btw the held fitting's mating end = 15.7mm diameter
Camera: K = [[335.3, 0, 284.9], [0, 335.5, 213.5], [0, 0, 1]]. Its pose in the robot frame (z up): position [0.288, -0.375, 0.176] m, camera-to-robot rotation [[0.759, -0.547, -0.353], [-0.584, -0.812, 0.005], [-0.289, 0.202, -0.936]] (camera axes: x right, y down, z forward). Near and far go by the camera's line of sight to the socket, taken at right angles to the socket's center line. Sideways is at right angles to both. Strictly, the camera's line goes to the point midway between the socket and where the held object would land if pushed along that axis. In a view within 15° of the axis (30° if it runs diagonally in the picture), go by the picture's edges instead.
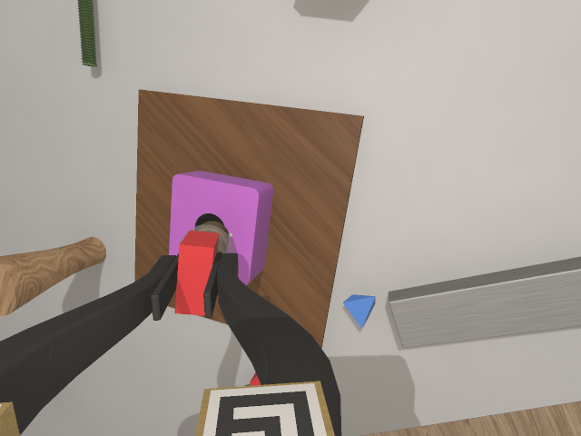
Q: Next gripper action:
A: Tilt the held fitting's tail end 11° toward the top of the picture and 19° further from the camera, pivoting on its tip. Move the held fitting 3.3 mm toward the top of the picture and 6.3 mm further from the camera. Then slide it straight in.
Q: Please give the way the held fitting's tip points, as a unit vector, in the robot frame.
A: [-0.29, 0.24, -0.93]
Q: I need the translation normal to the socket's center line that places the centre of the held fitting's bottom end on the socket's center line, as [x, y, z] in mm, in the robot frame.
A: [-5.7, 4.2, 0.0]
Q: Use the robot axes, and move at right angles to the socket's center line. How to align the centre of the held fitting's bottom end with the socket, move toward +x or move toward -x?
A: -x
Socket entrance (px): (210, 230)
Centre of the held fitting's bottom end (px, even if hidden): (212, 236)
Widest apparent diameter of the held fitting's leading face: 31 px
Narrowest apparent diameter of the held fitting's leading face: 29 px
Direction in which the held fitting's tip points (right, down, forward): [-0.09, -0.23, 0.97]
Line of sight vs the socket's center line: 33°
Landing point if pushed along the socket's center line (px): (222, 231)
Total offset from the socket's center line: 7.1 mm
